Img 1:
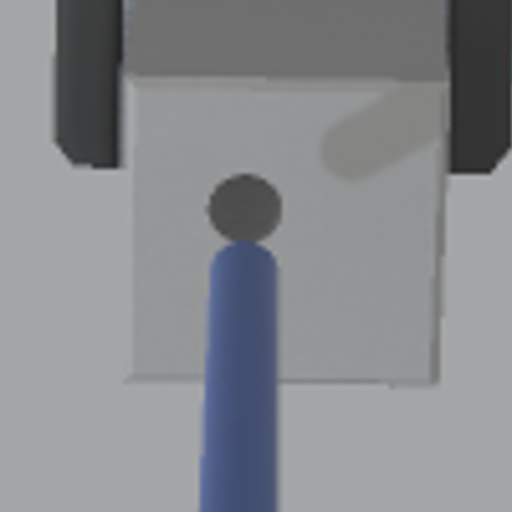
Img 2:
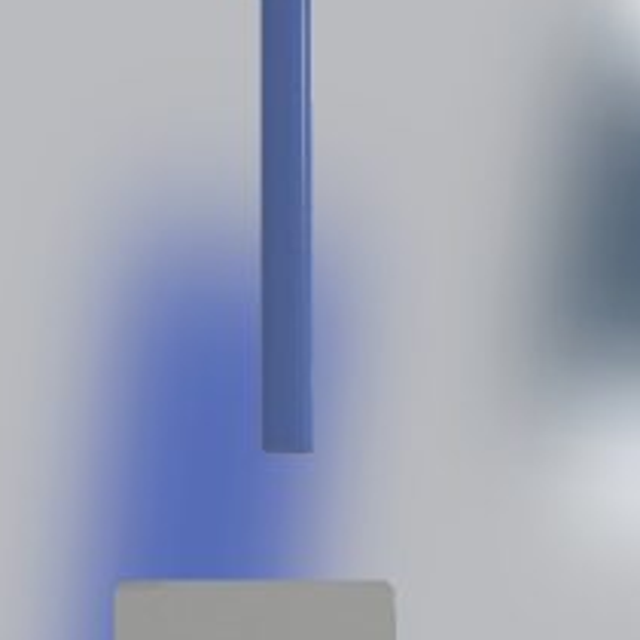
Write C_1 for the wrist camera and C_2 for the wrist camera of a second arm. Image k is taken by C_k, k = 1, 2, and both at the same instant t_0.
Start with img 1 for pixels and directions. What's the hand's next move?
It's lined up and straight, so guide it straight in.

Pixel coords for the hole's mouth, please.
x=245, y=209

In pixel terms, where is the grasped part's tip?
x=244, y=272

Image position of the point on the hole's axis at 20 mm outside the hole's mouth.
x=242, y=328

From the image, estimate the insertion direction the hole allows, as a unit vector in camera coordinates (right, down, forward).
[-0.03, -0.29, 0.96]

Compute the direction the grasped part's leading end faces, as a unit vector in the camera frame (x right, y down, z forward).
[-0.03, -0.29, 0.96]

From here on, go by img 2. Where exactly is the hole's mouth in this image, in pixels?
x=287, y=584

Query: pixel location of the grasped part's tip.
x=287, y=450

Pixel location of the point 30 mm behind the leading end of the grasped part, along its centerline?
x=285, y=101

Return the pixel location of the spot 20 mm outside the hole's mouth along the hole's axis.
x=286, y=345

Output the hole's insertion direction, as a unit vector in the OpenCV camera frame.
[0.01, 0.99, -0.11]

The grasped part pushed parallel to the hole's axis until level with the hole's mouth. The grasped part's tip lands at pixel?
x=287, y=584

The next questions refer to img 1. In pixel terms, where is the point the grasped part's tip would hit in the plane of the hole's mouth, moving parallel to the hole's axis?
x=245, y=209
